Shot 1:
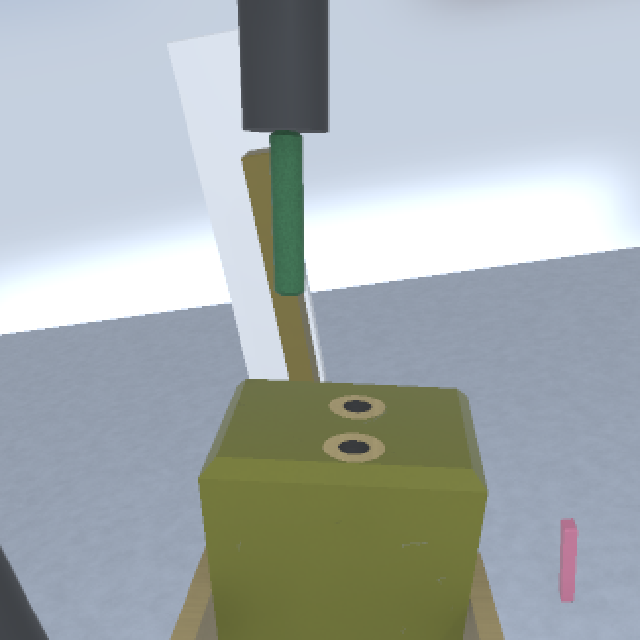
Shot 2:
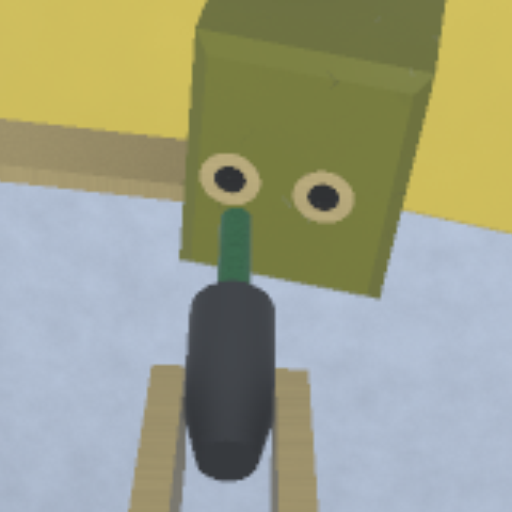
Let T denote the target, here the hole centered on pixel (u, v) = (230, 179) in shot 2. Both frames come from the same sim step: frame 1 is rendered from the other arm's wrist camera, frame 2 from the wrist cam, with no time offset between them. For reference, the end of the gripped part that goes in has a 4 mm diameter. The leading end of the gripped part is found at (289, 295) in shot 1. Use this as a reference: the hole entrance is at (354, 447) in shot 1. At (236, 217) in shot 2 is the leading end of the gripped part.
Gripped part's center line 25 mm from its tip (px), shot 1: (284, 57)
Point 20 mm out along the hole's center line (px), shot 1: (358, 302)
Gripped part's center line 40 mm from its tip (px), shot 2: (227, 456)
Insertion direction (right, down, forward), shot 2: [0.17, -0.74, 0.65]
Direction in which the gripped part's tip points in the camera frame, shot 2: [0.01, -0.75, 0.66]
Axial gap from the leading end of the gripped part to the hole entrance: 19 mm
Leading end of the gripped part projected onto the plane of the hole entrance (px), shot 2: (262, 130)
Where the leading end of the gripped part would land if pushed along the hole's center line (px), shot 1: (293, 432)
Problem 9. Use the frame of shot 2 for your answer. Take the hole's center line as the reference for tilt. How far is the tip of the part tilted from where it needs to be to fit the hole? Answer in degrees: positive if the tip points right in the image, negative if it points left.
-9.1°
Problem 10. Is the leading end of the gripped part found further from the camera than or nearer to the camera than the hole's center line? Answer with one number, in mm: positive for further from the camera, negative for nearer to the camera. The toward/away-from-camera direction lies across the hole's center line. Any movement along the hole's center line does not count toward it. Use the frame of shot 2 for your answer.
-10
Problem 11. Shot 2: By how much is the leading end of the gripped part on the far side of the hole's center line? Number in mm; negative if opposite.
-10
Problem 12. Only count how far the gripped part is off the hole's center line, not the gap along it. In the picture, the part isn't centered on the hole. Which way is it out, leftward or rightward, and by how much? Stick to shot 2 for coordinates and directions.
Rightward, 2 mm
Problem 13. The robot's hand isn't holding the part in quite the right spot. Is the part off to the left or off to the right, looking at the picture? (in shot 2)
It's off to the right.
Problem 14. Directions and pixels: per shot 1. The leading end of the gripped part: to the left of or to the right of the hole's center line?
Left
